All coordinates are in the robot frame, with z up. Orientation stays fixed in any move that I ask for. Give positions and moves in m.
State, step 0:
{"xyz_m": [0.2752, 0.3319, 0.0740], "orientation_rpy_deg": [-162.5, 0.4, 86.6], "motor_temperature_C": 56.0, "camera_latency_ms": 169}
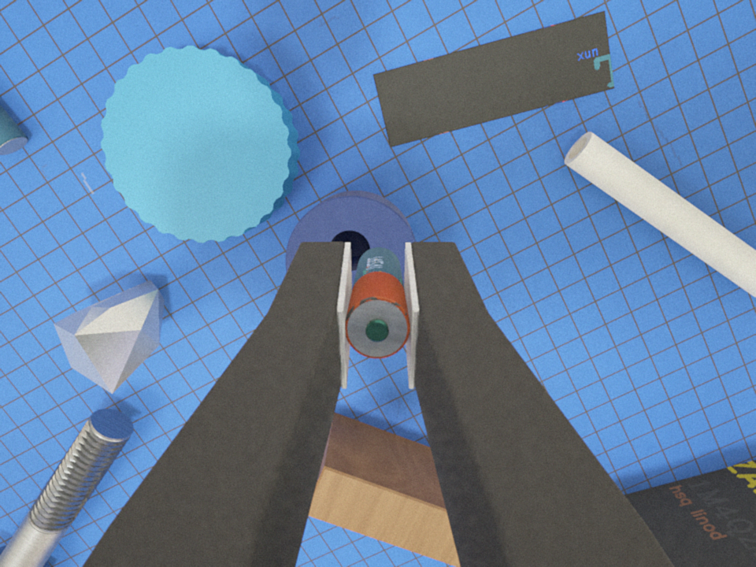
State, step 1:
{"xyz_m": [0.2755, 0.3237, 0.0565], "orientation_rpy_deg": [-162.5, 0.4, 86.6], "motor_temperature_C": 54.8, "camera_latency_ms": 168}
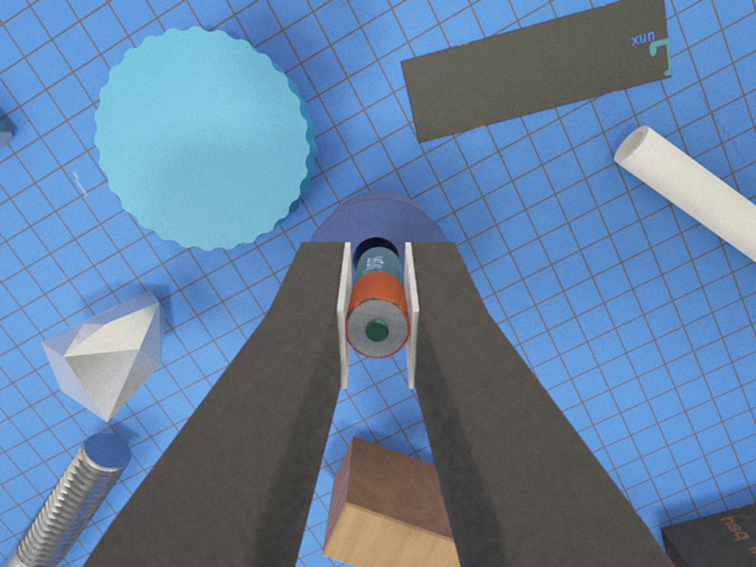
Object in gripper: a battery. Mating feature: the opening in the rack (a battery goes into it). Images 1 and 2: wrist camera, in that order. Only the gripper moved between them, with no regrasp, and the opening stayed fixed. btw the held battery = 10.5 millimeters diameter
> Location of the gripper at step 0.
[0.2752, 0.3319, 0.0740]
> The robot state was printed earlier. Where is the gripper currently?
[0.2755, 0.3237, 0.0565]
